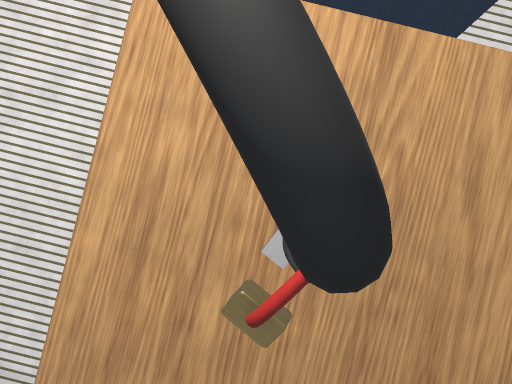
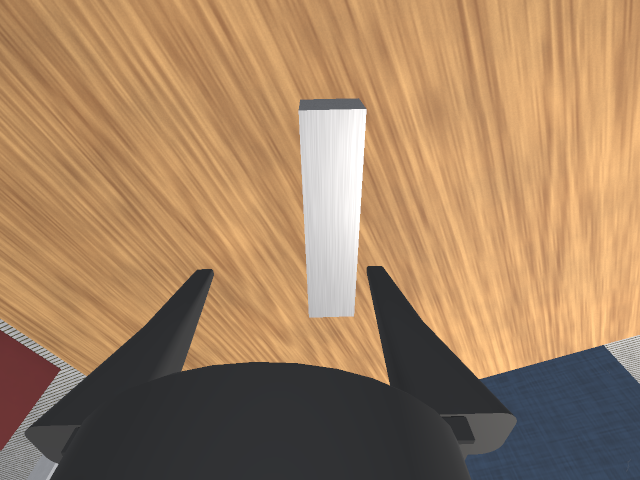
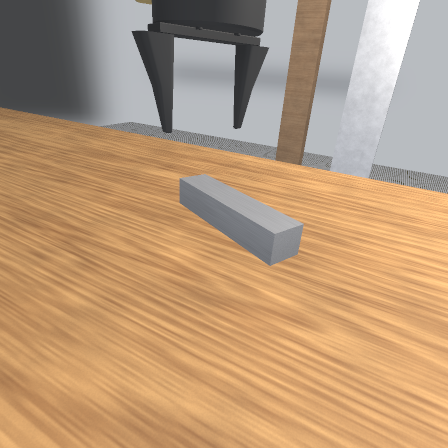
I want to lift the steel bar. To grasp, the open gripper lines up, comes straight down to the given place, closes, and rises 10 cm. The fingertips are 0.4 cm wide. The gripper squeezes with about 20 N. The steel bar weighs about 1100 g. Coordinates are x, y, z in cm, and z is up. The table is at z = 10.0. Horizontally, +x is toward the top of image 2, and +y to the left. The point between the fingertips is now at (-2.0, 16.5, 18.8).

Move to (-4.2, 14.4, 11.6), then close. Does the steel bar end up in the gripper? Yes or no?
Yes
